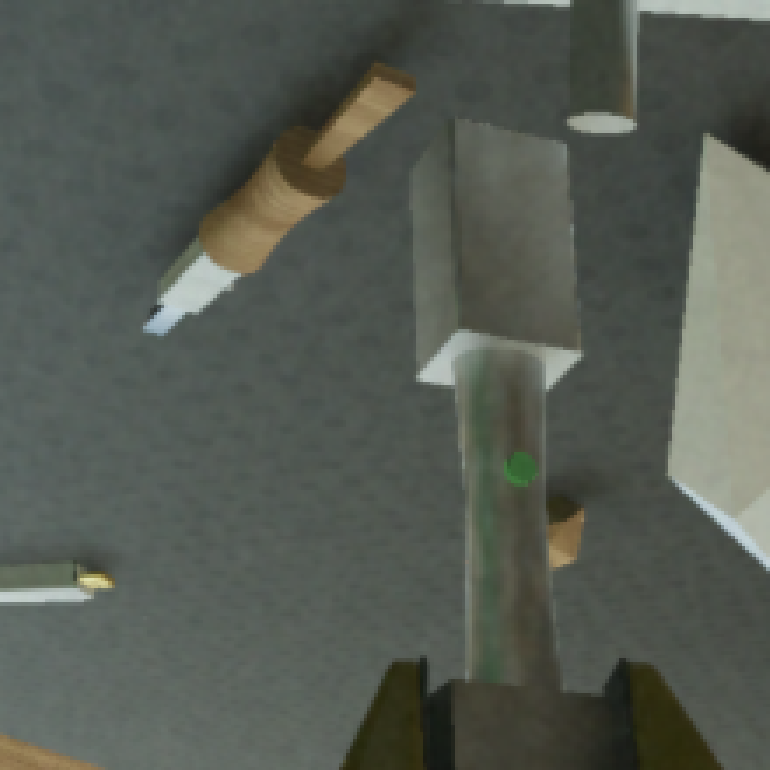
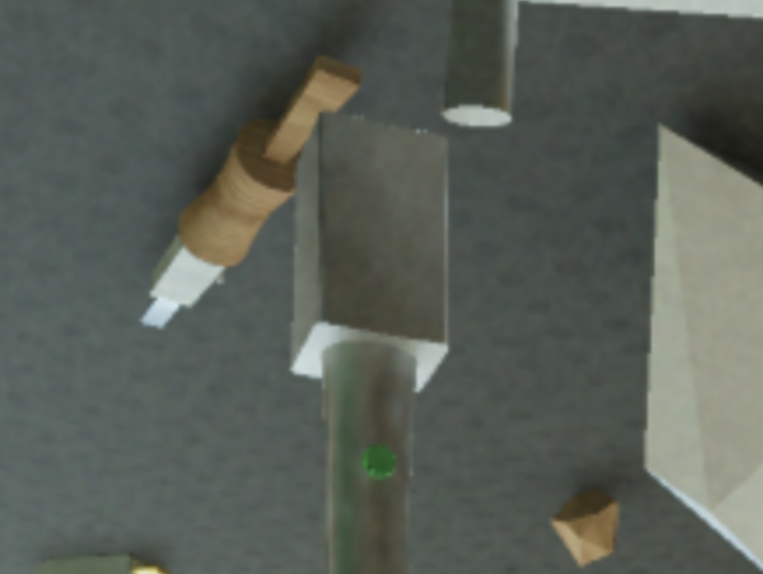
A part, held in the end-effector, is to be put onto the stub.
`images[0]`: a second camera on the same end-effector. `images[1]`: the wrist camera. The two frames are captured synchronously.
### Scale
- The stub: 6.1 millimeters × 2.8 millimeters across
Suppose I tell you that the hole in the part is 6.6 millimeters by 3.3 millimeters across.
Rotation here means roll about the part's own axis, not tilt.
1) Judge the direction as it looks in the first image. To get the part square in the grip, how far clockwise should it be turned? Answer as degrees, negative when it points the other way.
-17
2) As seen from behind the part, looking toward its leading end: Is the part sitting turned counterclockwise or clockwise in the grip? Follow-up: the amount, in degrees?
clockwise, 17 degrees
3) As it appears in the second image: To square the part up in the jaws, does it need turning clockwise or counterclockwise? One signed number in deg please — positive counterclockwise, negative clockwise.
17
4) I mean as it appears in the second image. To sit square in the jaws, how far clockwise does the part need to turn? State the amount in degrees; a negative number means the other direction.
-17
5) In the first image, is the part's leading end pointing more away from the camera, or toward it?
away
